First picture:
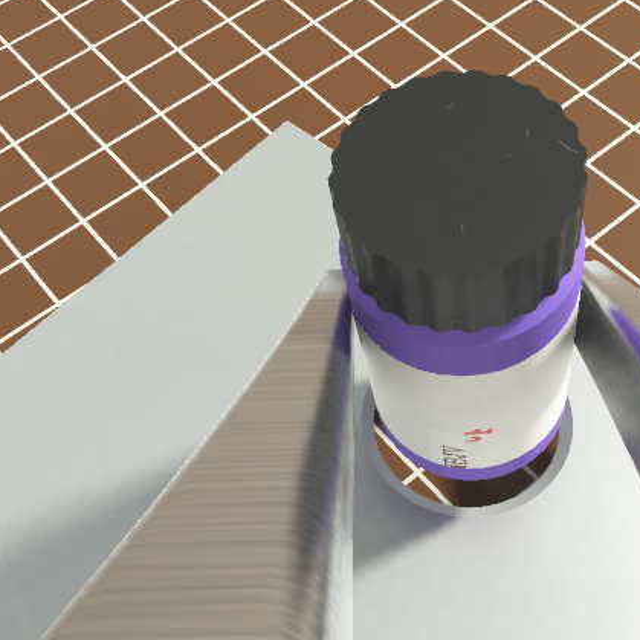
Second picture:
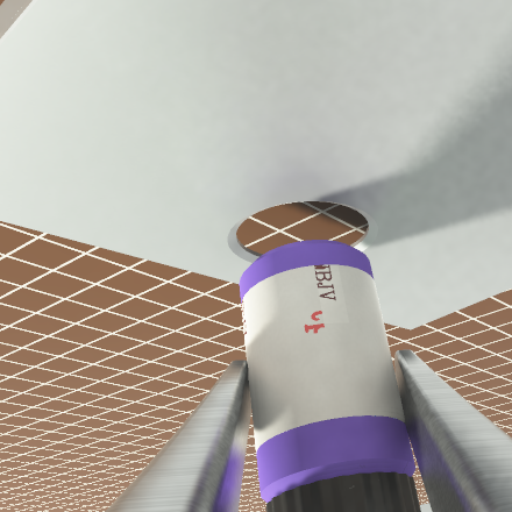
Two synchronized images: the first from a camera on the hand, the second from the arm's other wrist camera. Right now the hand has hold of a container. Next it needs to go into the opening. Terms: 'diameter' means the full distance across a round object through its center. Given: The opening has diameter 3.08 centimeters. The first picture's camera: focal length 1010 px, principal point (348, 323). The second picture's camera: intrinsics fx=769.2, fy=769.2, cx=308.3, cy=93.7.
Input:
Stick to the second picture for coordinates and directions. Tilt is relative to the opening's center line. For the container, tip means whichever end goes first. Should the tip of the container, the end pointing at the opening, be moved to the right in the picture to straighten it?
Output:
Yes
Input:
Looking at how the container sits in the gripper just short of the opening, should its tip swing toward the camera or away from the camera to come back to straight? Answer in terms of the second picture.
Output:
Its tip should swing 3° toward the camera.
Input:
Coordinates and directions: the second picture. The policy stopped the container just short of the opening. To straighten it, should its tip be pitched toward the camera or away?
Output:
Its tip should be pitched toward the camera.
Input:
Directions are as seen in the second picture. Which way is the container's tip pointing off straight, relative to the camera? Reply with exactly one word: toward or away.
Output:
away
